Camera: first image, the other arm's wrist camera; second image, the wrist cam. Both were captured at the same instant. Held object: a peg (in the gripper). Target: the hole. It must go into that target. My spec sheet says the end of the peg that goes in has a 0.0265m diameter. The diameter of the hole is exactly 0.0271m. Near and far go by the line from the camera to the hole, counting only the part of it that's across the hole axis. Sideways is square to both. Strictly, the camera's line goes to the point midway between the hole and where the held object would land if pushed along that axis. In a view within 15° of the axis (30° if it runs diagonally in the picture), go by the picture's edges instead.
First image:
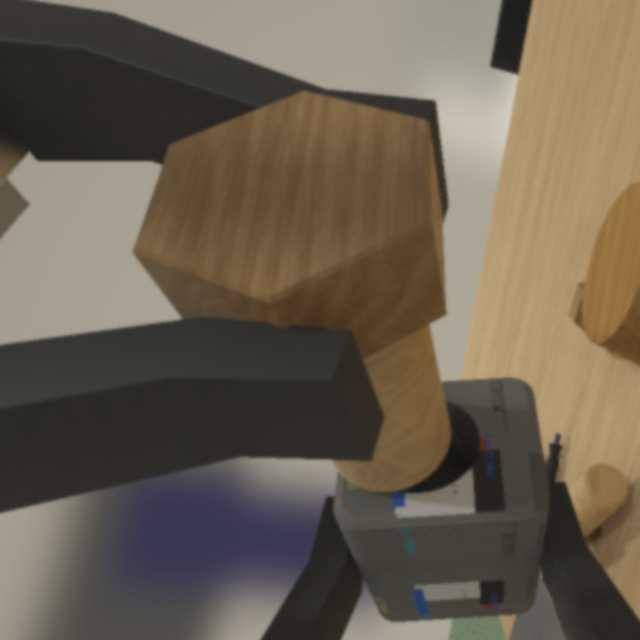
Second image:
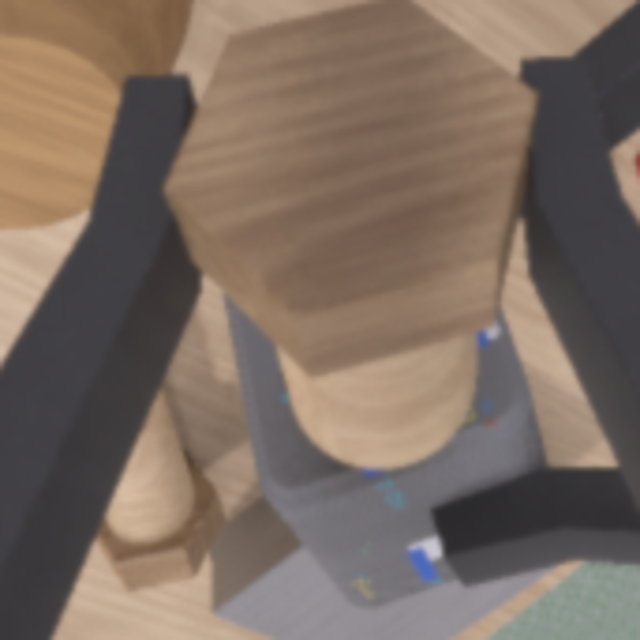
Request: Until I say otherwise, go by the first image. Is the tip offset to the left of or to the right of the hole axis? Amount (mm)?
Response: 6.0 mm left
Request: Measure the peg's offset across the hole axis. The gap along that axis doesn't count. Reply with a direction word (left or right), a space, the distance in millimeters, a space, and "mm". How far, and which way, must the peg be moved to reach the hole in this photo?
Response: right 6.0 mm
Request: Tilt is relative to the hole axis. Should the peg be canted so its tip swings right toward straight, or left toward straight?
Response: Left
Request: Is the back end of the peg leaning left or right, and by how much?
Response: Left, 4°
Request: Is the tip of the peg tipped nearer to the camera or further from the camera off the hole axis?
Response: further
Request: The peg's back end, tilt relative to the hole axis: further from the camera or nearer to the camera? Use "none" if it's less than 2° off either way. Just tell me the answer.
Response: nearer
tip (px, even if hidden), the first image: (391, 440)
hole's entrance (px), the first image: (419, 442)
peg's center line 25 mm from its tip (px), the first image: (364, 371)
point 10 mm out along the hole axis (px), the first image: (414, 413)
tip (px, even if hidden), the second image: (382, 377)
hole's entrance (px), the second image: (371, 346)
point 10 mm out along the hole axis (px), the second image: (357, 317)
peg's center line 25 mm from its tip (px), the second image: (373, 300)
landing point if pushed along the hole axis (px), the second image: (385, 382)
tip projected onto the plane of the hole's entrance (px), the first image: (392, 445)
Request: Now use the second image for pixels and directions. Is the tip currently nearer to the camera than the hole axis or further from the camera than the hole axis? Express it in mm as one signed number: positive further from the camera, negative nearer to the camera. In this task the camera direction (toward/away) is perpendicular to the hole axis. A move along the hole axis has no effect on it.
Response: -6.0
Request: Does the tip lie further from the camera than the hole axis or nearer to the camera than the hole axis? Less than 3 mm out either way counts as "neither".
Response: nearer
